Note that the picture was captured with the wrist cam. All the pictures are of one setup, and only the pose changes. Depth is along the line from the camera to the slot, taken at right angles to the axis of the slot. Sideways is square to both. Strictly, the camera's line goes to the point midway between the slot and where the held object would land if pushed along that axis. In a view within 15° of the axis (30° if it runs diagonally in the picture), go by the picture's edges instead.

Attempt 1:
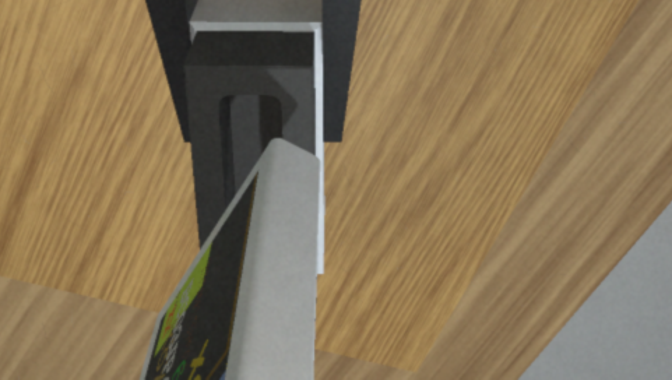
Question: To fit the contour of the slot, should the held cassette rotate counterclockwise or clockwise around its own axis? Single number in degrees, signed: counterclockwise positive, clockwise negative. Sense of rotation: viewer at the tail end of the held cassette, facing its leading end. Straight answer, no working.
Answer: 31
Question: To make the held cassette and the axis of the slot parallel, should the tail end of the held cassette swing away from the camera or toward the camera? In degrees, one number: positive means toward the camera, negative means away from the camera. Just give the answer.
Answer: -2
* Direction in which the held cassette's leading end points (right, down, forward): [-0.02, -0.41, 0.91]

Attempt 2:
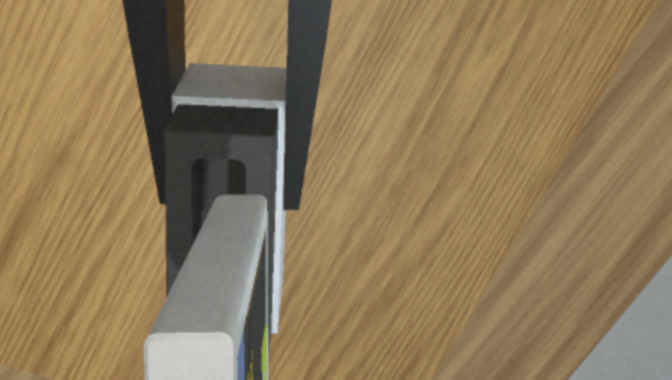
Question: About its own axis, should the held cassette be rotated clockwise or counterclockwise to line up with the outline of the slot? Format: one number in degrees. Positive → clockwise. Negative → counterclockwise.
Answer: 3
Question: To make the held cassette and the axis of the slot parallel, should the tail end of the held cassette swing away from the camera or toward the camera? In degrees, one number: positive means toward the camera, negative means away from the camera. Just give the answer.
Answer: -14
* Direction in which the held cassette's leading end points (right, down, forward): [-0.04, -0.07, 1.00]

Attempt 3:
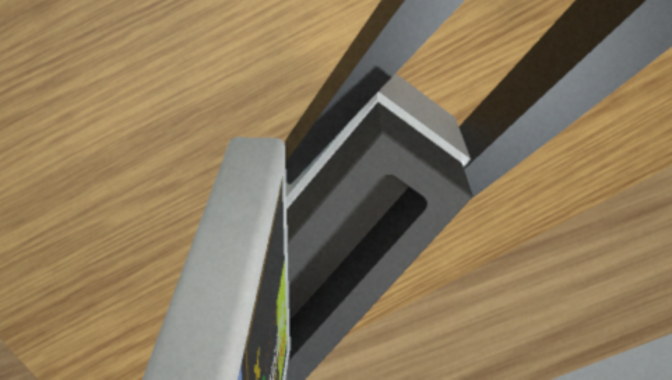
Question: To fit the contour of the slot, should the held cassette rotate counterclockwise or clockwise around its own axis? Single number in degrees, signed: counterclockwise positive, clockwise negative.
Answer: -38
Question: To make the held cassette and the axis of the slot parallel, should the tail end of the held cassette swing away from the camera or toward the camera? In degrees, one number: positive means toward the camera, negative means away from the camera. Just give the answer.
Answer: 4
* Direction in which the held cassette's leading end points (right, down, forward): [0.03, -0.37, 0.93]

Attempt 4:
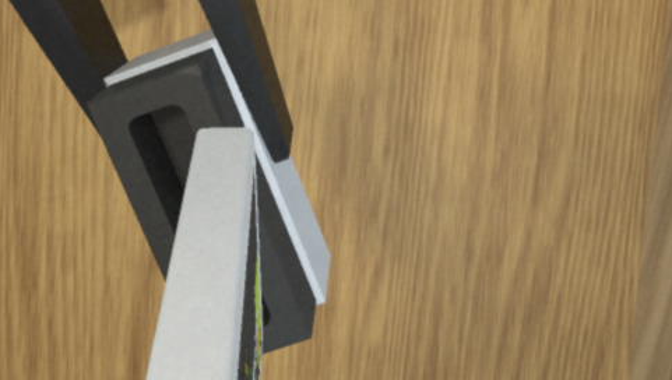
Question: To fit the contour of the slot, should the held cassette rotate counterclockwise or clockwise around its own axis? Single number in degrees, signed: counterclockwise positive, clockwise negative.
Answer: 21
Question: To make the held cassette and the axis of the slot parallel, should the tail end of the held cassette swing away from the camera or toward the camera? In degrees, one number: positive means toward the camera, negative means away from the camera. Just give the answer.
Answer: 11
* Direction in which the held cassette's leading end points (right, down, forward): [-0.07, -0.43, 0.90]

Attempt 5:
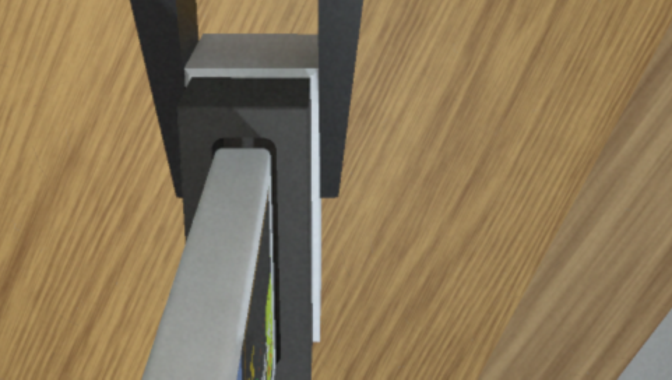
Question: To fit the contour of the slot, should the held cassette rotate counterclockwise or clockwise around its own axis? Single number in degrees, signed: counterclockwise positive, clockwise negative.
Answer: 0
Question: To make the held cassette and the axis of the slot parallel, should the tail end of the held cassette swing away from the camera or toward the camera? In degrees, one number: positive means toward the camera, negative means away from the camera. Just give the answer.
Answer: 0
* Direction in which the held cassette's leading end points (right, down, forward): [-0.02, -0.31, 0.95]

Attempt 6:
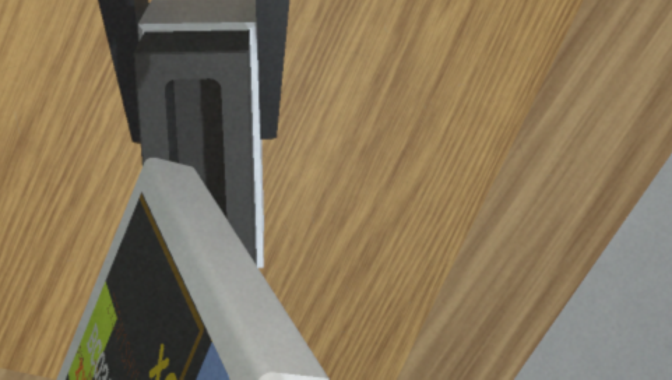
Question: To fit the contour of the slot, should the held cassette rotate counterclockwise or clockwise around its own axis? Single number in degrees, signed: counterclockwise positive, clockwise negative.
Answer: 25
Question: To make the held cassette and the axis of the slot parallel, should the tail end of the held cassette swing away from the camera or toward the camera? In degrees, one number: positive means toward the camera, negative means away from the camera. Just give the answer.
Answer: -6
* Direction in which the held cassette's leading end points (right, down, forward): [-0.42, -0.27, 0.86]

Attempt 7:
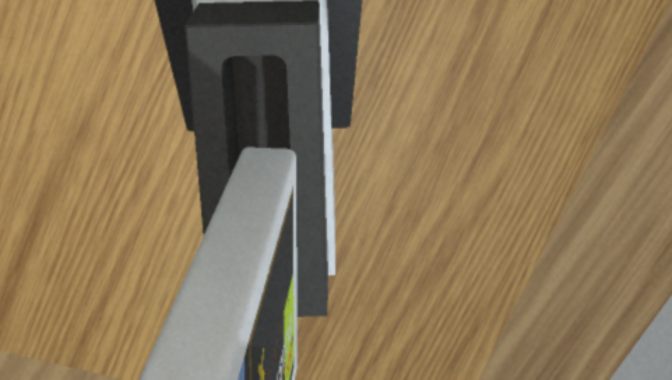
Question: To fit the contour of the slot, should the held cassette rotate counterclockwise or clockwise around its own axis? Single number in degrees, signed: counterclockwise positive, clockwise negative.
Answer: 2
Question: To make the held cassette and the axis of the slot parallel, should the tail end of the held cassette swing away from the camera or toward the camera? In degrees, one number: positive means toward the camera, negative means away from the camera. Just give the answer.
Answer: 1
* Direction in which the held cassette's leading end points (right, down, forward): [0.06, -0.31, 0.95]

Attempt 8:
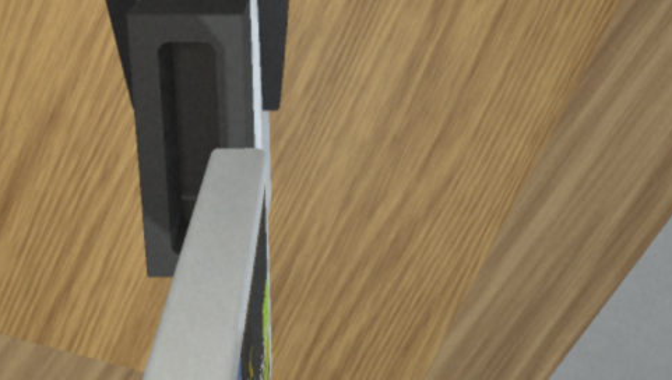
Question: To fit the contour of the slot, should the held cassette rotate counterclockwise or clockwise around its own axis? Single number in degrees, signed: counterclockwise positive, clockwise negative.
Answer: 0
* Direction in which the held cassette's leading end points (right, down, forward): [-0.03, -0.31, 0.95]
